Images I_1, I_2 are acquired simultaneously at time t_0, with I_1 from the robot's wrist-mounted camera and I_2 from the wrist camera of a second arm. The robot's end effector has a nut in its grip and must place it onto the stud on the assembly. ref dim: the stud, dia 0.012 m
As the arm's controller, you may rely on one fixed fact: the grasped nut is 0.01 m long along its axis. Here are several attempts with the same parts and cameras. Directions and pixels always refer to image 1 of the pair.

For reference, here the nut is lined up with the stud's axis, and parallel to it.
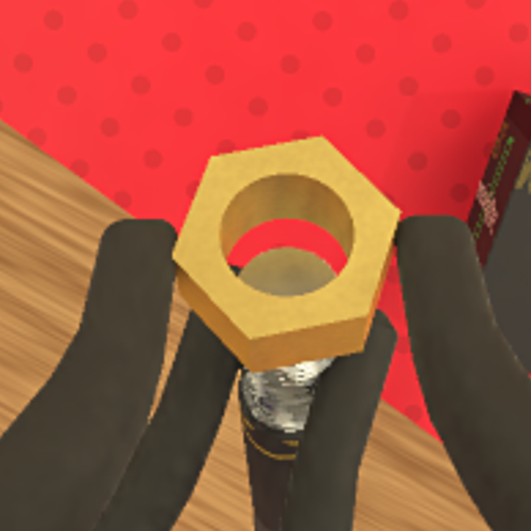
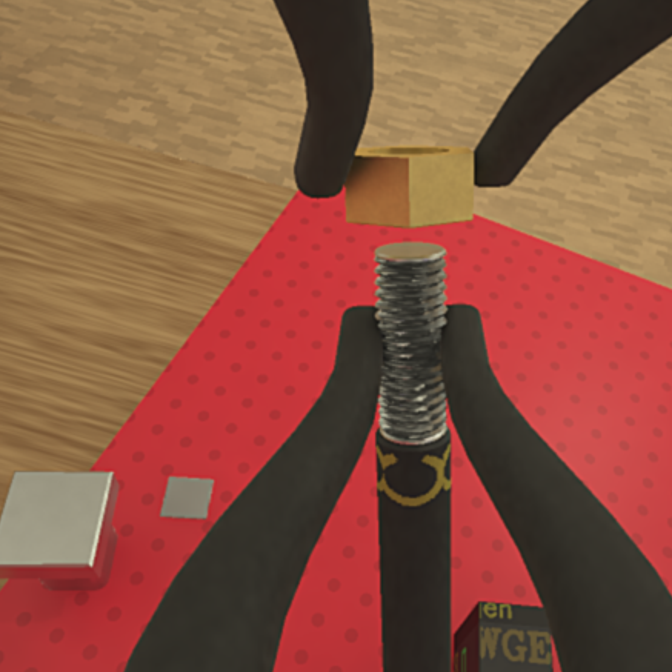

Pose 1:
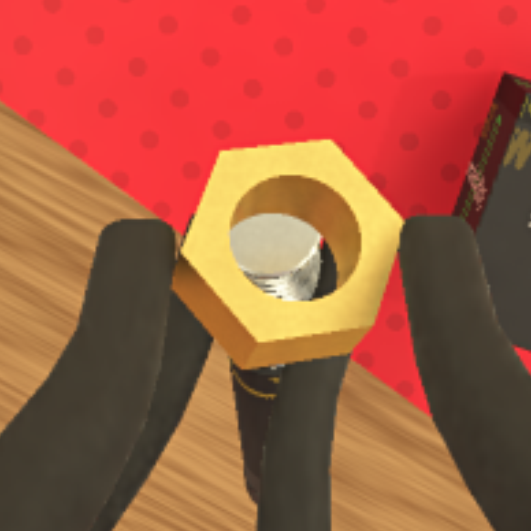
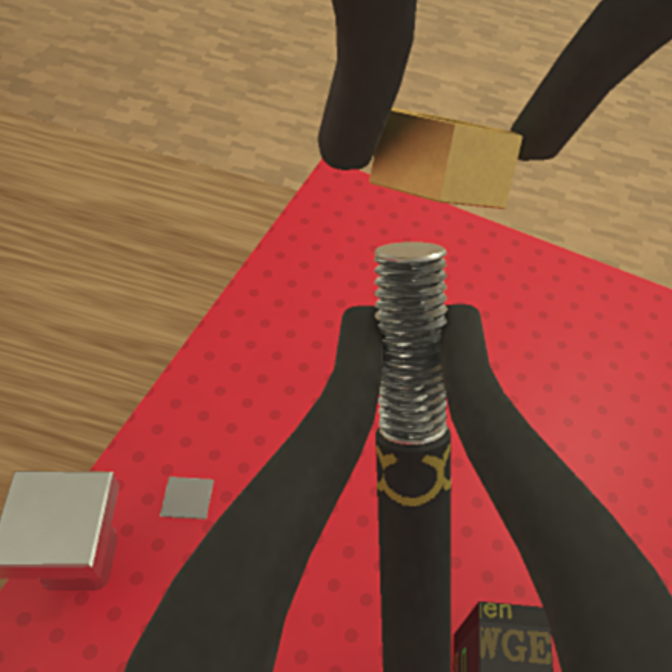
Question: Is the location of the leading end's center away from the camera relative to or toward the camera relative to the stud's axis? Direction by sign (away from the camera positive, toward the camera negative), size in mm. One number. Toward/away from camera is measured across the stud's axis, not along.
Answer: -9.7
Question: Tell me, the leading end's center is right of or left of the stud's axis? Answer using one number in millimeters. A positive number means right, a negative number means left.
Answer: 0.6
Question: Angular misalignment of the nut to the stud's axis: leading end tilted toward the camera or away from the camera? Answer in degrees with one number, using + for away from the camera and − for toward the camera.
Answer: 4
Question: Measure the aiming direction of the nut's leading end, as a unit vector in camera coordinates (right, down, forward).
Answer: [-0.20, 0.37, 0.91]

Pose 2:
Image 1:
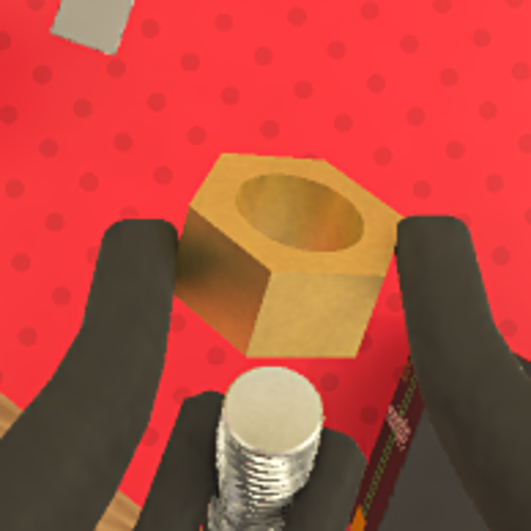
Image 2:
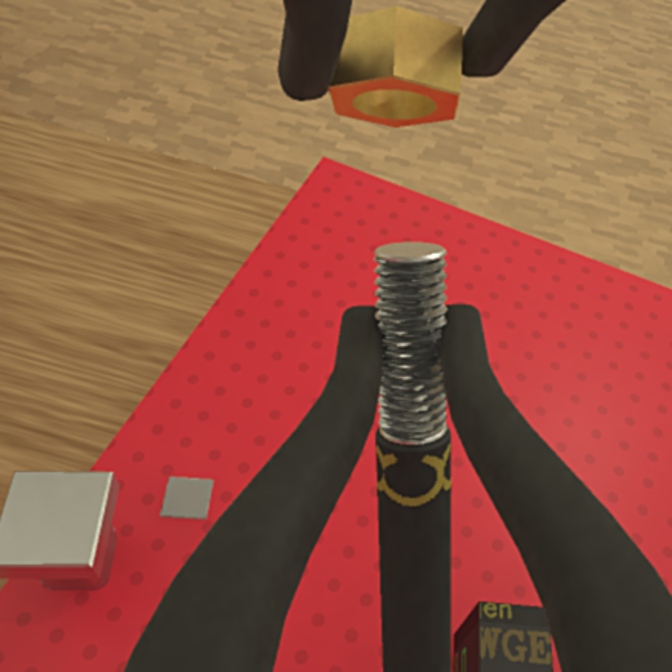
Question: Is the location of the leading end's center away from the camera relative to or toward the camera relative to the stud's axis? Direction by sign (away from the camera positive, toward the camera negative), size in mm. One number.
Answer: 0.1
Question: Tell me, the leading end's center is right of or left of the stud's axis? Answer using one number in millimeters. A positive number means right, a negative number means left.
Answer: -2.0
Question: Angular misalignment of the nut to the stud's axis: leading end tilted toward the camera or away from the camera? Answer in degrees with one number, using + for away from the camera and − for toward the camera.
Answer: -20
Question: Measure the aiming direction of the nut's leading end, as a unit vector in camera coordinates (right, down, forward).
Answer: [-0.26, 0.82, 0.51]

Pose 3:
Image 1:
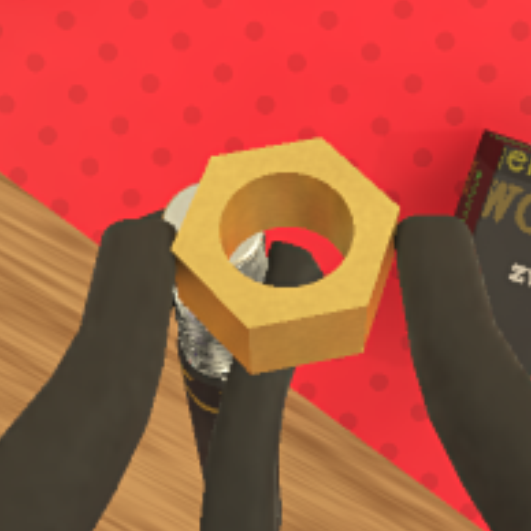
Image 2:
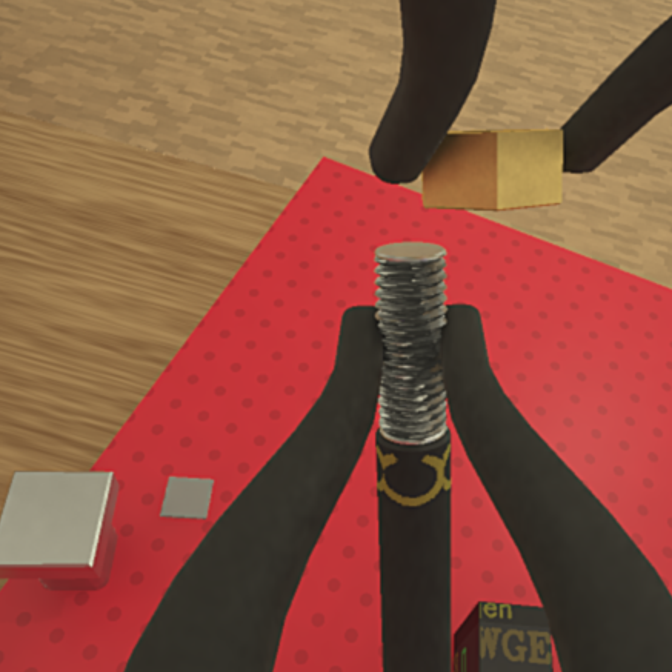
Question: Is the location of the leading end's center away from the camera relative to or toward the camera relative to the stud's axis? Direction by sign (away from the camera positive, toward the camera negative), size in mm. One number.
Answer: -12.1
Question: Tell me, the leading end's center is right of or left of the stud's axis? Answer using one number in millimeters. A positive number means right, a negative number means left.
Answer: 7.5
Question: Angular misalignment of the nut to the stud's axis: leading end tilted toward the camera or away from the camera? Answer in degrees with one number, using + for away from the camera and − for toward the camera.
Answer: -3
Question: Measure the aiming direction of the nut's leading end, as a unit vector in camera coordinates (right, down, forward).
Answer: [-0.01, 0.54, 0.84]
